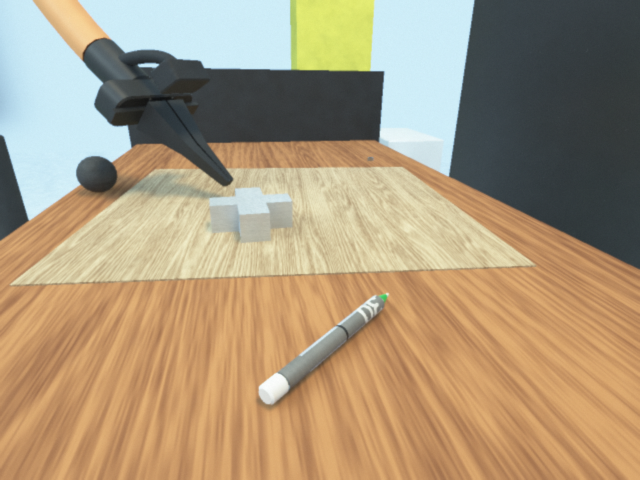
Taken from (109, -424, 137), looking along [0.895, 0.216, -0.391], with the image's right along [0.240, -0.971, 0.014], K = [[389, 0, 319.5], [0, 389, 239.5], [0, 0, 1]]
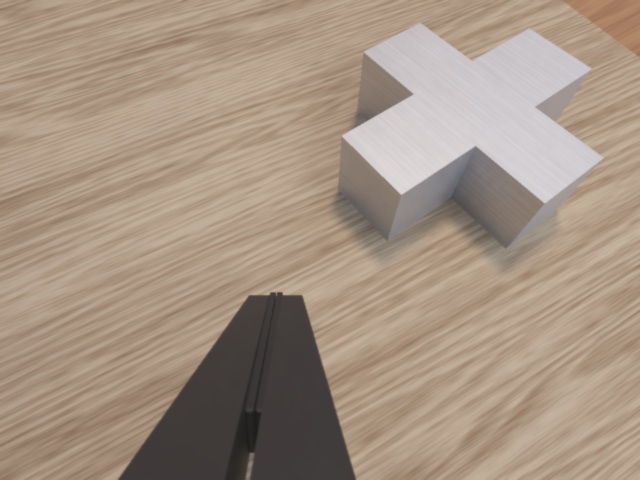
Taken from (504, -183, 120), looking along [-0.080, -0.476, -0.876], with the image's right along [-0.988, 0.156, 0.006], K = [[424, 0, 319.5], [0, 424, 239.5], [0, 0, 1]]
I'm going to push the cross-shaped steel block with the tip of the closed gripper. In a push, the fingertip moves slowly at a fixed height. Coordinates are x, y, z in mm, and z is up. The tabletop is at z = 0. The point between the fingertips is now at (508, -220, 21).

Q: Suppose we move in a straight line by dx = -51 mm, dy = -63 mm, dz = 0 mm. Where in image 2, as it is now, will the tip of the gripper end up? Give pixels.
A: (410, 104)

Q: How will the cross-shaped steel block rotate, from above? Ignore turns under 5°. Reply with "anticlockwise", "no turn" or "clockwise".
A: clockwise

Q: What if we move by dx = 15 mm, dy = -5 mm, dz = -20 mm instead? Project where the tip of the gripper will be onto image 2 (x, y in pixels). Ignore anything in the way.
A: (229, 324)

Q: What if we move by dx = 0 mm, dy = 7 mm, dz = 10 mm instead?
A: (276, 324)
